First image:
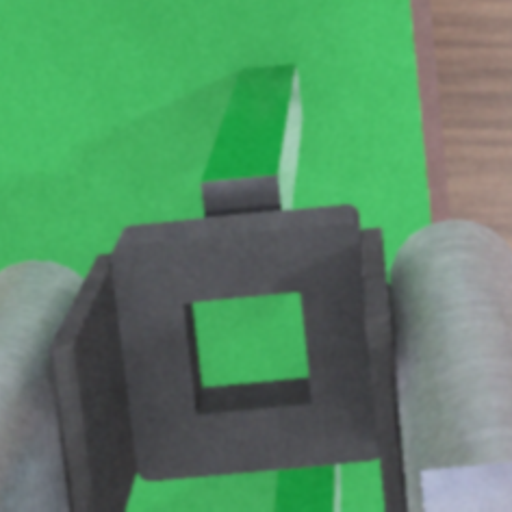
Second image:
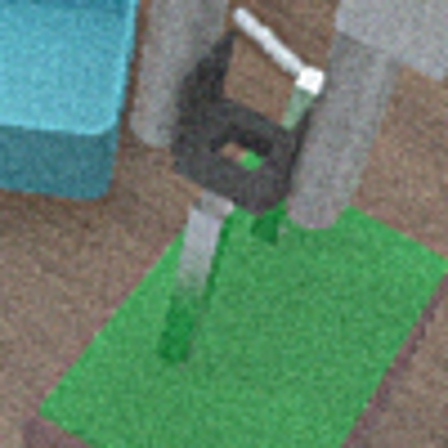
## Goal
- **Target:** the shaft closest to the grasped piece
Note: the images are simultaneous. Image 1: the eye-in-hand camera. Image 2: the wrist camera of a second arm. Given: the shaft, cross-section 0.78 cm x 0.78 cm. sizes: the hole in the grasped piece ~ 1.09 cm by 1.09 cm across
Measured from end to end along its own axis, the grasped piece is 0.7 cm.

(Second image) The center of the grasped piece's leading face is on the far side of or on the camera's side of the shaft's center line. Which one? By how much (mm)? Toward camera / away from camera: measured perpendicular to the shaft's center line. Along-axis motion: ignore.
9.5 mm to the far side
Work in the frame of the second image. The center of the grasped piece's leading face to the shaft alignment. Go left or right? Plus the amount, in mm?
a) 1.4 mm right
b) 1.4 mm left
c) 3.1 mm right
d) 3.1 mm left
d
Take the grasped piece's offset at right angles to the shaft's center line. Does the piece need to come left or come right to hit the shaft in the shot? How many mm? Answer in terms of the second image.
Left, 3.1 mm
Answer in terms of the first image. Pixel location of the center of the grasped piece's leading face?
[251, 328]
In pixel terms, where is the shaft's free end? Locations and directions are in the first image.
[243, 216]
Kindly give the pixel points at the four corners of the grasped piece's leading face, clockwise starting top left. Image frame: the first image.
[119, 225], [358, 201], [382, 430], [147, 452]
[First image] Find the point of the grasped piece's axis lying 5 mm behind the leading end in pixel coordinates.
[248, 347]
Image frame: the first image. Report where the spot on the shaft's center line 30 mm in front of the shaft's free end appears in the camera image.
[219, 321]
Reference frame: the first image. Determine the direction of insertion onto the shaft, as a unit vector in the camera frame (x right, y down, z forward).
[0.01, -0.13, 0.99]
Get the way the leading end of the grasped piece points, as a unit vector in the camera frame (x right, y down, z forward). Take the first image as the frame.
[0.01, -0.13, 0.99]
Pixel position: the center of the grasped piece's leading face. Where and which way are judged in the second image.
[238, 165]
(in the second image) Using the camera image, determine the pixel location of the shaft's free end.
[214, 204]
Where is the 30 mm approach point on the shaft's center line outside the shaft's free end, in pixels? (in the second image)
[238, 112]
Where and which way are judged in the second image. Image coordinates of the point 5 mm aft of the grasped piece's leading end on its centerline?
[242, 150]
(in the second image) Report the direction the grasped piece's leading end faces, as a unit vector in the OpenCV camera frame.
[-0.09, 0.53, 0.85]
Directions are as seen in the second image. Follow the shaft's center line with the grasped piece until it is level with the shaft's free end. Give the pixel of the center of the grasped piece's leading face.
[235, 179]
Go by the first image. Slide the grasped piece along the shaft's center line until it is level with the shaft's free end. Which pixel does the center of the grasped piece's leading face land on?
[254, 311]
